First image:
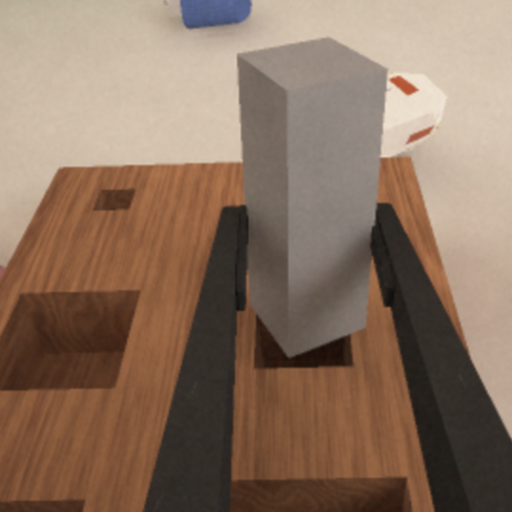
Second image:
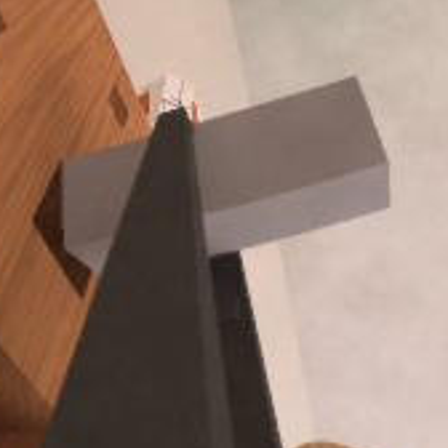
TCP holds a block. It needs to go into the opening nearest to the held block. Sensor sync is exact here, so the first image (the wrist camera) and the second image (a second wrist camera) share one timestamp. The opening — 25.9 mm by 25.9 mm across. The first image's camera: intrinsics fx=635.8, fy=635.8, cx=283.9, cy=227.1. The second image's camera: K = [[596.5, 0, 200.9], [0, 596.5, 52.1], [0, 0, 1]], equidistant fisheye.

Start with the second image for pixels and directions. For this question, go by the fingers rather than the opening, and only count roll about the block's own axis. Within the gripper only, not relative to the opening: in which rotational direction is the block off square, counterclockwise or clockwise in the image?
Counterclockwise
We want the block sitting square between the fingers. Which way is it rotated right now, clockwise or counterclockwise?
Right now it's rotated counterclockwise, by 26.2°.
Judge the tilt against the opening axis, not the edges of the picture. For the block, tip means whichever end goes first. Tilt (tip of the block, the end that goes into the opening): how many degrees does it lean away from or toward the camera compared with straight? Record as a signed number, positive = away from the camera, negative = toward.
-3.3°
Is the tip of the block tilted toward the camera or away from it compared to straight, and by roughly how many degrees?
Toward the camera, 3.3°
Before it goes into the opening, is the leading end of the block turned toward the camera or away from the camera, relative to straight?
toward
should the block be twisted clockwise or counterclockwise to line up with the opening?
clockwise
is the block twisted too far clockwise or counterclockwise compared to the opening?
counterclockwise
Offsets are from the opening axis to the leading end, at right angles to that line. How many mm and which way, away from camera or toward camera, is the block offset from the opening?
3.5 mm away from the camera.
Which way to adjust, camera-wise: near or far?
Near.
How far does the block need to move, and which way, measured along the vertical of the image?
0.9 mm toward the bottom
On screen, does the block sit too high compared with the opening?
Yes
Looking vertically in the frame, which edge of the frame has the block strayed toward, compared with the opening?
The top edge
